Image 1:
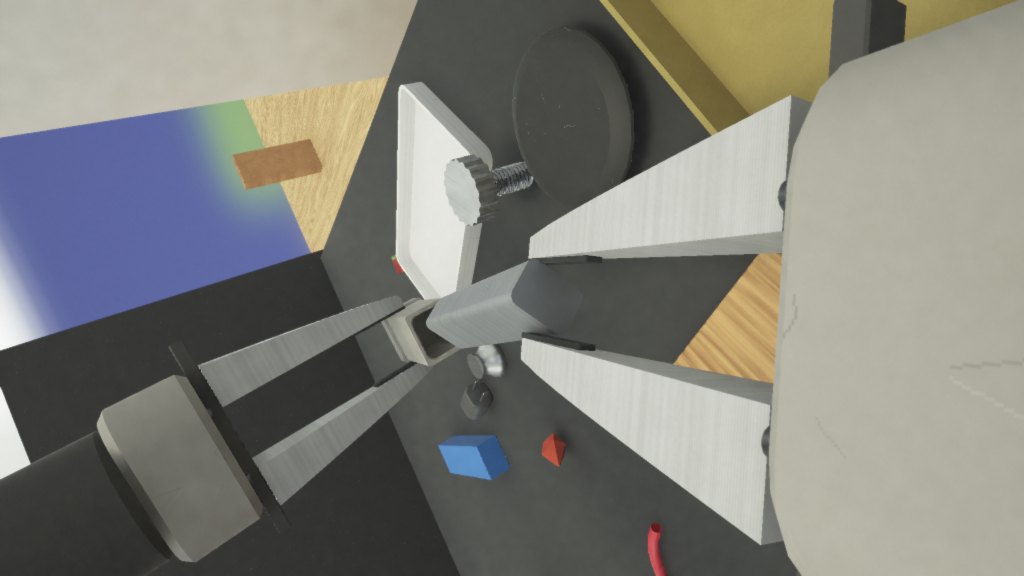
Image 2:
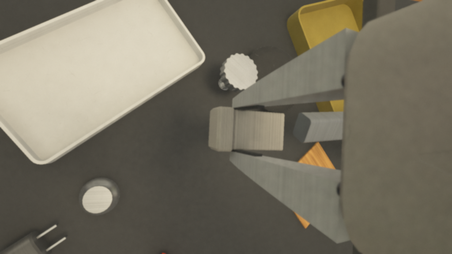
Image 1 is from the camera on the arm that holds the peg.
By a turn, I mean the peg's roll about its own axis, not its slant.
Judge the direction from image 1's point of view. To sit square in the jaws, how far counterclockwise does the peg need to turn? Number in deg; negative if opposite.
+29

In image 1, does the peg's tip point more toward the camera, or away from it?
away

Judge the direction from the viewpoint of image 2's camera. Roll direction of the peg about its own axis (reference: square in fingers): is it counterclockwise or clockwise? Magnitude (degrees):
counterclockwise, 29°

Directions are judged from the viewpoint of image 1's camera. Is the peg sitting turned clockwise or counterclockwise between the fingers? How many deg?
clockwise, 29°

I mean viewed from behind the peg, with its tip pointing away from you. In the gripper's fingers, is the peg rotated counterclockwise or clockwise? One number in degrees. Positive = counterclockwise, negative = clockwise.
-29
